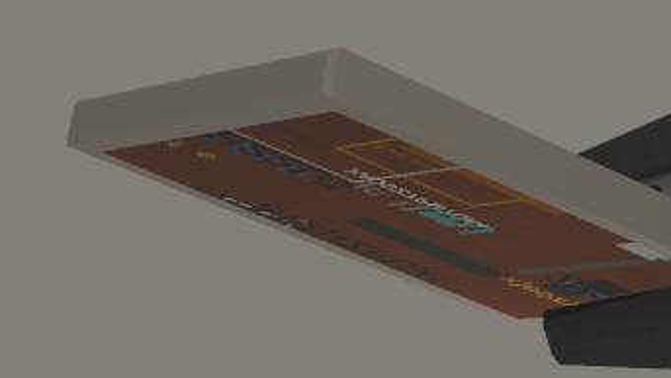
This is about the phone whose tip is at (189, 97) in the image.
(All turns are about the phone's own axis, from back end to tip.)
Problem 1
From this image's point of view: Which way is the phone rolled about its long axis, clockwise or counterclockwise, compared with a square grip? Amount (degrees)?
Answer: Clockwise, 31 degrees
